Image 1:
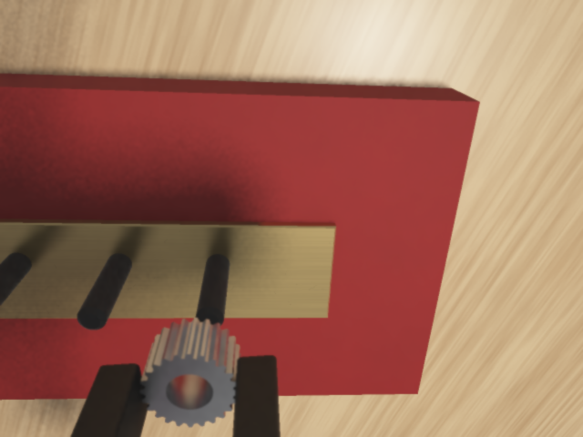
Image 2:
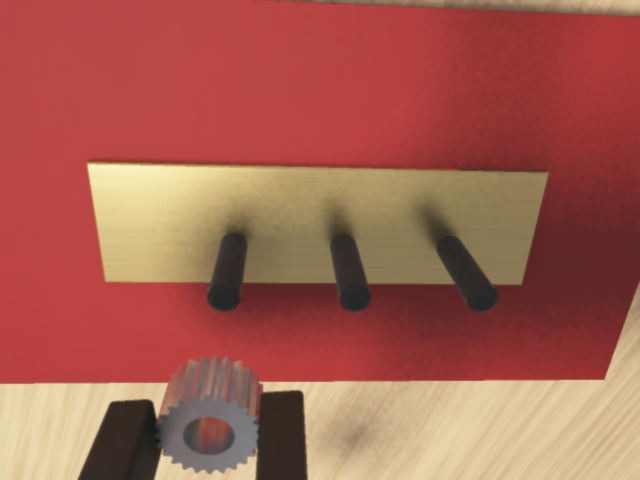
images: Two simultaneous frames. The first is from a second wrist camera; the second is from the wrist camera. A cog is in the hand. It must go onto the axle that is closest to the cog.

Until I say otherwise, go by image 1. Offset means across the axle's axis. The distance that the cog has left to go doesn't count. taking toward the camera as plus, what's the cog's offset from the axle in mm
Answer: +11.5 mm
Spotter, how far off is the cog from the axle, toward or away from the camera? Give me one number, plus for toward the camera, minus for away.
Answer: +11.5 mm
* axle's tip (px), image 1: (209, 321)
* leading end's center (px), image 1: (196, 353)
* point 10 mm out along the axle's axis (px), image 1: (207, 337)
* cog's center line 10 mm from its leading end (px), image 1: (192, 376)
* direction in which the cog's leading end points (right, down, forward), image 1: [-0.06, -0.44, 0.90]
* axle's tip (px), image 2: (223, 301)
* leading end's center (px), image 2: (216, 393)
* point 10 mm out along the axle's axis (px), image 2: (219, 317)
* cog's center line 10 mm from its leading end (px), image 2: (211, 418)
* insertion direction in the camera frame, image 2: [-0.06, -0.44, 0.90]
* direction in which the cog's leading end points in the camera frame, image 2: [-0.06, -0.44, 0.90]
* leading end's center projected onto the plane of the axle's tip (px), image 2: (226, 330)
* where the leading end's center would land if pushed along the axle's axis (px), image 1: (206, 296)
